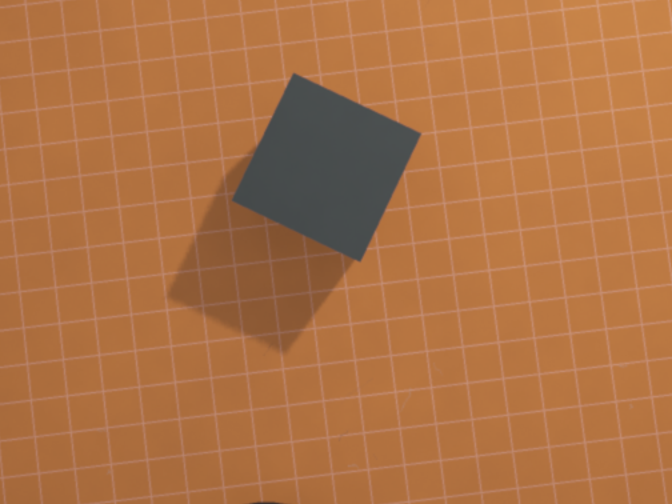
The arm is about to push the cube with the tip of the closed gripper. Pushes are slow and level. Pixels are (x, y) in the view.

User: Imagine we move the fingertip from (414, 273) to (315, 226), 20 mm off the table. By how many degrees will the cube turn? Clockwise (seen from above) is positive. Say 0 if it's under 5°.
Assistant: 46

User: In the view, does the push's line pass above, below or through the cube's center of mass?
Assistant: Below it

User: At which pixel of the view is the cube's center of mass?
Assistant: (329, 171)

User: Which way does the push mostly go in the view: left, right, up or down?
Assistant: left
